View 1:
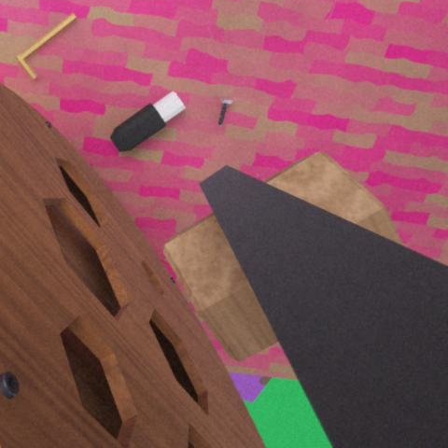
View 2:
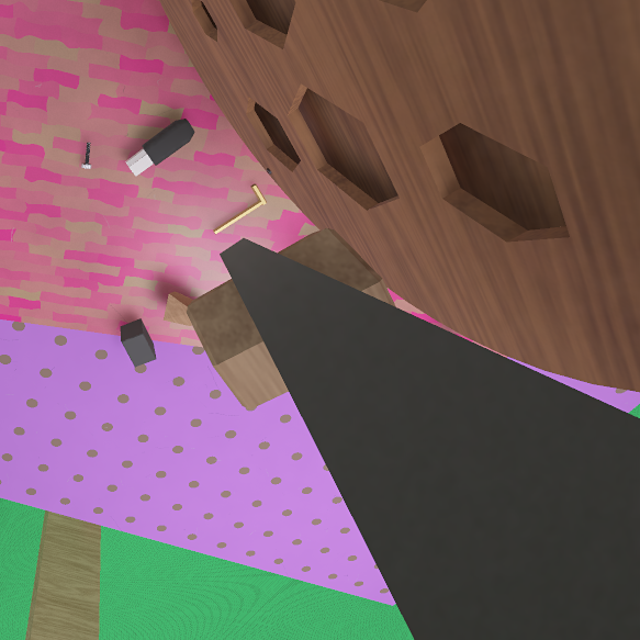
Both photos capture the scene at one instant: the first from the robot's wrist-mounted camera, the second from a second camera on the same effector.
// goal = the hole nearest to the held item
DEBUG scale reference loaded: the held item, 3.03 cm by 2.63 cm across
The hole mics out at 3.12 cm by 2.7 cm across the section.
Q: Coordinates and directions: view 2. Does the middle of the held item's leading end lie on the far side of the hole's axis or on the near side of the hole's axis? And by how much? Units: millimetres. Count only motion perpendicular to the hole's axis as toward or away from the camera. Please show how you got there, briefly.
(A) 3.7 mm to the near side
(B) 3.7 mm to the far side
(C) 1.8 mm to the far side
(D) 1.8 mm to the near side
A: View 2: leading end at [358, 276], hole at [484, 186]
View 1: leading end at [195, 296], hole at [100, 375]
Let g be the gap along the axis, d the offset away from view 2's camera, and s the offset downward in view 2
s ≈ 3.0 mm
In view 2 it looks 27.3 mm out along the axis: 0.88 g + 0.47 d - 0.01 s = 27.3
In view 1 it looks -4.1 mm across the axis (down is positive): -0.99 d - 0.14 s = -4.1
Solving: g = 29.1 mm, d = 3.7 mm
Answer: B
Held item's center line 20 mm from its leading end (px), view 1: [277, 249]
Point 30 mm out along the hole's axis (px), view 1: [211, 311]
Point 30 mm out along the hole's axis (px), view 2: [348, 265]
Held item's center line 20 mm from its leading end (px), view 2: [277, 318]
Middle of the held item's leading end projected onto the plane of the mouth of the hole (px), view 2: [487, 202]
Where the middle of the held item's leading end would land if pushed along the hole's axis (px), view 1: [88, 360]

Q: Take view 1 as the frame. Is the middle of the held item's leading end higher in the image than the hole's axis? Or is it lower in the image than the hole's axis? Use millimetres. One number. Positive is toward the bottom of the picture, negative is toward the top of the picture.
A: -4.2

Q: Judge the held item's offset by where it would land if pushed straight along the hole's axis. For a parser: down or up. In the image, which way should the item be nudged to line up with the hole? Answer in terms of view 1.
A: down

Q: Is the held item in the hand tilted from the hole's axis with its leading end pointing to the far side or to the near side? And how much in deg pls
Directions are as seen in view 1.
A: Near side, 2 deg
